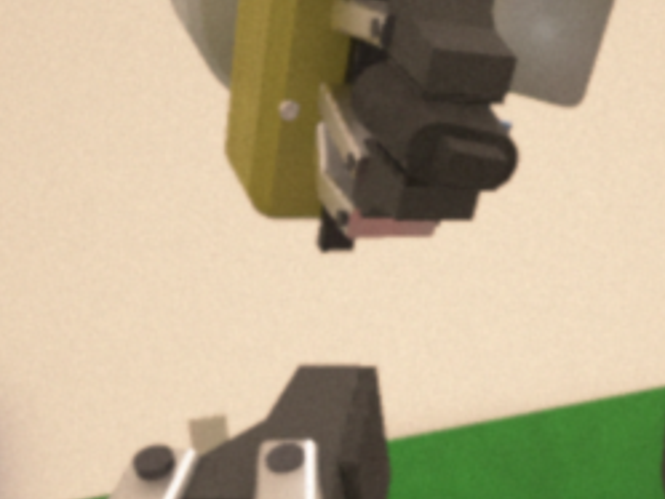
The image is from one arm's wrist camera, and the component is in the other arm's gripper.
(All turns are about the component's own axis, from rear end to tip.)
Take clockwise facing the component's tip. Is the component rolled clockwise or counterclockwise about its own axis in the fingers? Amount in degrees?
Clockwise, 6°
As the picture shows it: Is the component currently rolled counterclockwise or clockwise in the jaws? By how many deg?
Clockwise, 6°
